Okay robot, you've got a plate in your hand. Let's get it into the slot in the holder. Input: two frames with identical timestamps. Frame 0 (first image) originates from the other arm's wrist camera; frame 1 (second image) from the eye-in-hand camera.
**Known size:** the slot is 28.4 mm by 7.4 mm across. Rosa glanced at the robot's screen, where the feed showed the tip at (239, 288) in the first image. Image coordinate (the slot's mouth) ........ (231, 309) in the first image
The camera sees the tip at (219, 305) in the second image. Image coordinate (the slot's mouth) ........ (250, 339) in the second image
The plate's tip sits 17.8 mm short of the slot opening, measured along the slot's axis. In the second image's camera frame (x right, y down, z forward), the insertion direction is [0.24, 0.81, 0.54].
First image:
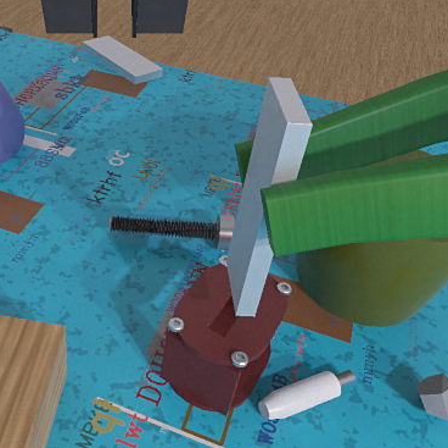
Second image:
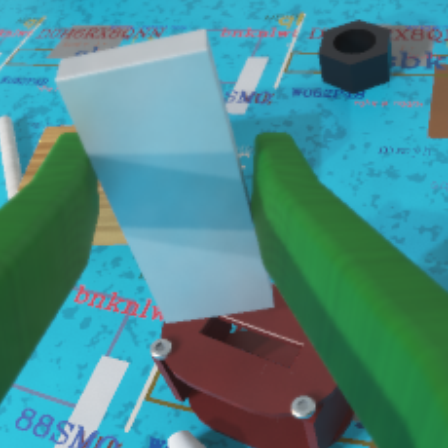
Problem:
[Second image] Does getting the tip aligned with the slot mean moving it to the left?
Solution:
No

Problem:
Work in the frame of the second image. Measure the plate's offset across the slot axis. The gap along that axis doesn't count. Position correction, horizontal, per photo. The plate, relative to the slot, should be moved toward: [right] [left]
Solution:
Right

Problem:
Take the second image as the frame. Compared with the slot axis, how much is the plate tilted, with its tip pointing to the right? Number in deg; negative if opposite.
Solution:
0.0

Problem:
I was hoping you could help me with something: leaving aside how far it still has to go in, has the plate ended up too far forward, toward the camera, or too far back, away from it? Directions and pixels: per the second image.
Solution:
back

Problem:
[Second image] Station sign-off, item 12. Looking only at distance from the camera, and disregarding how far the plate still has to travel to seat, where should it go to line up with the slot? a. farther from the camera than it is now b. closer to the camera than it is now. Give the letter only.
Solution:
b

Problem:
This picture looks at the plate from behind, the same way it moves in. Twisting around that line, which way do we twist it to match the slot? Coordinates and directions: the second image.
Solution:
Clockwise.

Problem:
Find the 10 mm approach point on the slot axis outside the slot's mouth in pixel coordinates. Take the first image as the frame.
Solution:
(235, 292)

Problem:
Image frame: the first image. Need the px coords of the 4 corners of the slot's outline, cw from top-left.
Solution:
(237, 284), (254, 292), (224, 336), (206, 327)

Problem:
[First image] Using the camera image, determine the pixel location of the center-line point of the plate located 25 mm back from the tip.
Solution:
(252, 238)

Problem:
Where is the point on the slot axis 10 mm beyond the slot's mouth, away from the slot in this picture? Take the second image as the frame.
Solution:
(243, 320)

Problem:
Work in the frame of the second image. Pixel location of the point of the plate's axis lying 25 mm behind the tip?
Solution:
(197, 245)

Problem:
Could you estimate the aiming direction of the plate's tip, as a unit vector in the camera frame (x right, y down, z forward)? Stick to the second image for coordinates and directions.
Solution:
[0.24, 0.81, 0.54]

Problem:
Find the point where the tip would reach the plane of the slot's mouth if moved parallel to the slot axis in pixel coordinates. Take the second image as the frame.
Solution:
(232, 340)

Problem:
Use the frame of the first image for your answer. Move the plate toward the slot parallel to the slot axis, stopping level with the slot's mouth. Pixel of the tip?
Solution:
(231, 318)

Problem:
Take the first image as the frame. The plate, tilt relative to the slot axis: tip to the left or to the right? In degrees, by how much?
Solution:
0.0°

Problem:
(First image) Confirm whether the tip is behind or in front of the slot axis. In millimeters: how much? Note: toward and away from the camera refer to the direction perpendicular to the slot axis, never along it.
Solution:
In front, 4.9 mm
